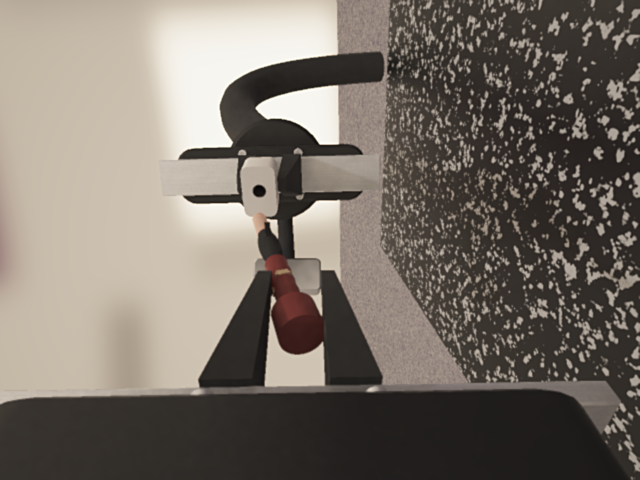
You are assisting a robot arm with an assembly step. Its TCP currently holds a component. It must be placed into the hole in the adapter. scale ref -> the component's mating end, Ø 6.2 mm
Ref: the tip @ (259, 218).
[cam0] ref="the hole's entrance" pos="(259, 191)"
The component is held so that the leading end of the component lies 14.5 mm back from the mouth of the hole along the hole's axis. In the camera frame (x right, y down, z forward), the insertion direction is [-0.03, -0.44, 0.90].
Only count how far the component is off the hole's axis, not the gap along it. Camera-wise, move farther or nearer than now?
Nearer

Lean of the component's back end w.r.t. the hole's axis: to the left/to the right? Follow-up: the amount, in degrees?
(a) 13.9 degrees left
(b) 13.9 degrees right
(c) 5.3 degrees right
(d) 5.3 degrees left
b

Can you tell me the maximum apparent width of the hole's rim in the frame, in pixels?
14

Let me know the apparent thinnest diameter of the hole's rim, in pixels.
13

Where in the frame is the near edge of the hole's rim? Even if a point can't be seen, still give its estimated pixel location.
(261, 184)

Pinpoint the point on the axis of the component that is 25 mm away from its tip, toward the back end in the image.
(268, 244)

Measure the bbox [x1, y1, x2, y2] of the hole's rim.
[252, 184, 266, 197]

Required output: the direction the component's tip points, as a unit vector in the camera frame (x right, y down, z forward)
[-0.28, -0.44, 0.85]

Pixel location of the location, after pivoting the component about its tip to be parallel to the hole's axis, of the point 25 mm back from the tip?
(252, 244)

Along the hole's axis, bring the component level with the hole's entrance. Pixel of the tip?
(262, 206)

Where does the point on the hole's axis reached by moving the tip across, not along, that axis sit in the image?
(255, 202)
